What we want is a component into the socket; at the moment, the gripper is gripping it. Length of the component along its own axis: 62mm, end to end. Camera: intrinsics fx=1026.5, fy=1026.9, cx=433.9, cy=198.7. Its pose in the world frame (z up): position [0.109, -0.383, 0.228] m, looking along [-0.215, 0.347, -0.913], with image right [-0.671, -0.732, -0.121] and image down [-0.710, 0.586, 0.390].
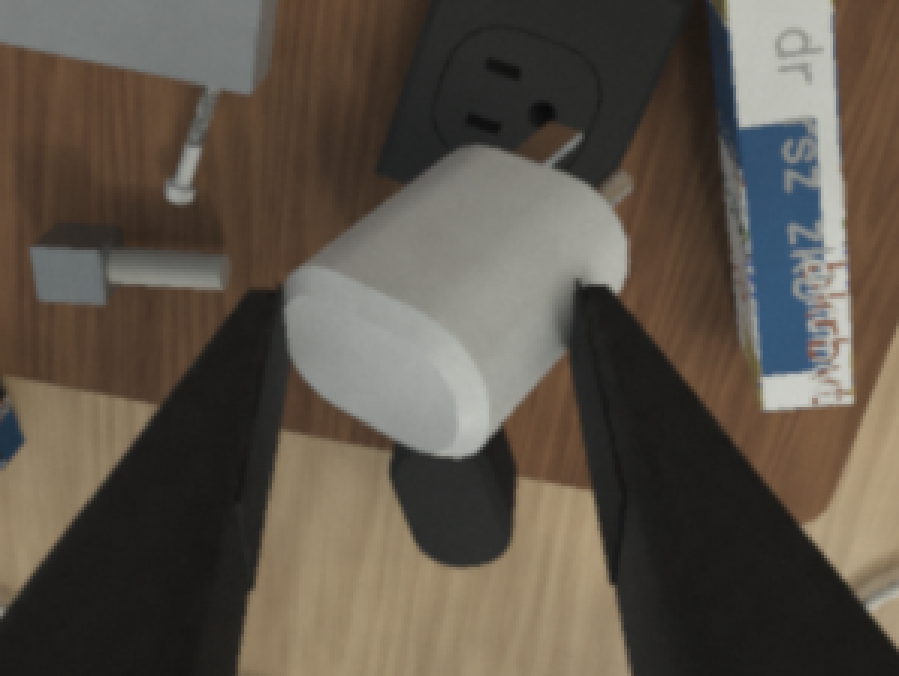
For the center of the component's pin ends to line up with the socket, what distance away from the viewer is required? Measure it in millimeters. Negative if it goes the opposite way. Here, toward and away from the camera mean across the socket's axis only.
1.5
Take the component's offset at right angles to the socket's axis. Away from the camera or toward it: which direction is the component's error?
Toward the camera.
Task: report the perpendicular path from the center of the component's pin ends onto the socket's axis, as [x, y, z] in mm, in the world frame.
[8.9, 11.8, 0.0]
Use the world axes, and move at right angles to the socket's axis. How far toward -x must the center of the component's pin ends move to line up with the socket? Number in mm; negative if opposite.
-8.9
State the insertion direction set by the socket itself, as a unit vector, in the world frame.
[0.00, 0.00, -1.00]
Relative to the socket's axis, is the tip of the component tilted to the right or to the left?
Right
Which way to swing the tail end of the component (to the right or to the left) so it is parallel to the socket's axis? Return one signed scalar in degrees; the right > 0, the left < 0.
29
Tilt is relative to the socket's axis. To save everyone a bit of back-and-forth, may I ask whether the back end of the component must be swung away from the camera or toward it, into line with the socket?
Toward
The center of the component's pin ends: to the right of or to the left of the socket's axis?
Right
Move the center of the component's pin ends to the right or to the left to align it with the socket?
Left
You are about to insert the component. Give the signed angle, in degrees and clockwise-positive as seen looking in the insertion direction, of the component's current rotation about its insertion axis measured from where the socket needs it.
-15°
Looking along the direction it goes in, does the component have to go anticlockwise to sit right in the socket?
No
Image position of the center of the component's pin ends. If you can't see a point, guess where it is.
(590, 169)
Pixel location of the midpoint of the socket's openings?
(515, 105)
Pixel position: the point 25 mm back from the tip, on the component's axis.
(513, 240)
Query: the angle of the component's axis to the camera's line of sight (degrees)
41
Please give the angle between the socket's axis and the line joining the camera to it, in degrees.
18
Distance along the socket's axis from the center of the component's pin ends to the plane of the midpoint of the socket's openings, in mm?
39.0 mm
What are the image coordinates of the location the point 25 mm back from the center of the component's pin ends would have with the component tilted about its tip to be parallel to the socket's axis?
(593, 230)
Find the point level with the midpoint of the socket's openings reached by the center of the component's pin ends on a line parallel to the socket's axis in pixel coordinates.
(587, 101)
